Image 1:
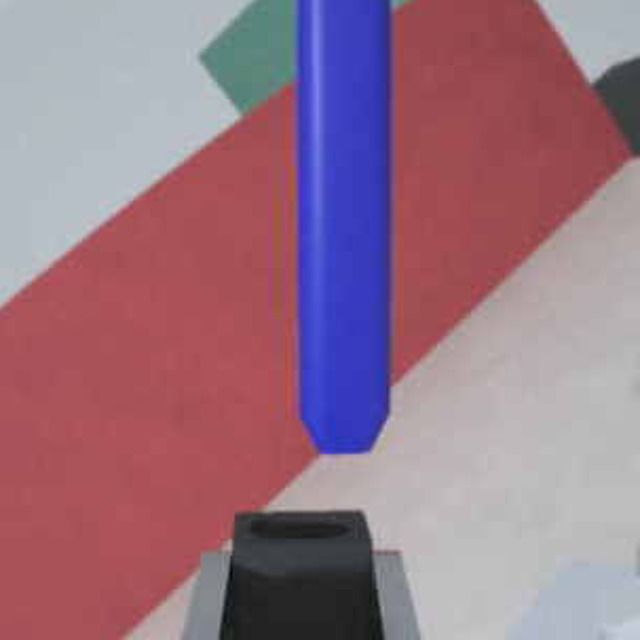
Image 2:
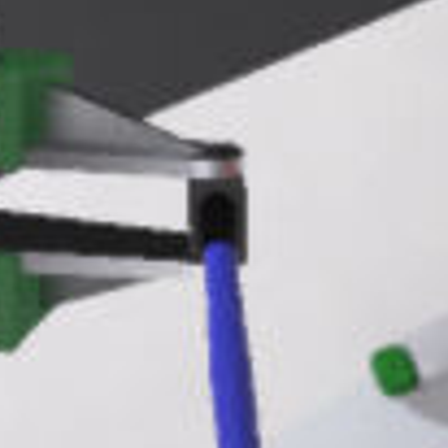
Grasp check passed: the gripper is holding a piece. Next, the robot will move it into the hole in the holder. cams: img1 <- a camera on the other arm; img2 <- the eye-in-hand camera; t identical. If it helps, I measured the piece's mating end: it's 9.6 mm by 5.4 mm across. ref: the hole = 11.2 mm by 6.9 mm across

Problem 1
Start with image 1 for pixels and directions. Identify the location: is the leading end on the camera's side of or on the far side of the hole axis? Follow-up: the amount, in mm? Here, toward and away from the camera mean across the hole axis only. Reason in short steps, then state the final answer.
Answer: Image 1: leading end at (344, 450), hole at (300, 527)
Image 2: leading end at (220, 264), hole at (217, 223)
Let g be the gap along the axis, d the offset away from image 1's camera, and s the offset to the right in image 1
s ≈ 4.6 mm
In image 1 it looks 8.1 mm out along the axis: 0.94 g + 0.35 d - 0.01 s = 8.1
In image 2 it looks -0.2 mm across the axis (right is positive): 0.99 d - 0.15 s = -0.2
Solving: g = 8.5 mm, d = 0.5 mm
Answer: far side, 0.5 mm
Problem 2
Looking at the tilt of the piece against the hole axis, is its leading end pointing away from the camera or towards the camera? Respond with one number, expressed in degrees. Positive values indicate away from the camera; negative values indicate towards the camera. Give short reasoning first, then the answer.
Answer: If it were straight, the piece would be seen about 74° from end-on
It's seen about 74° from end-on
Its rear end leans 74 - 74 = 0°
Answer: 0
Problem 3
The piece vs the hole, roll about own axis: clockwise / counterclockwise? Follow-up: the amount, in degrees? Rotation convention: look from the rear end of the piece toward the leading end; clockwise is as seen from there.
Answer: counterclockwise, 5°
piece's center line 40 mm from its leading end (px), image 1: (344, 63)
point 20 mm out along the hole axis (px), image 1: (299, 342)
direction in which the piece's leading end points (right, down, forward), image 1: [0.01, 0.97, 0.22]
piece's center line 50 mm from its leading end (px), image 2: (232, 381)
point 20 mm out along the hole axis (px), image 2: (221, 256)
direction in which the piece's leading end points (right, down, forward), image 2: [0.02, -0.01, 1.00]
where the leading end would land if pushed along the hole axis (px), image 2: (219, 250)
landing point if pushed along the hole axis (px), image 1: (343, 525)
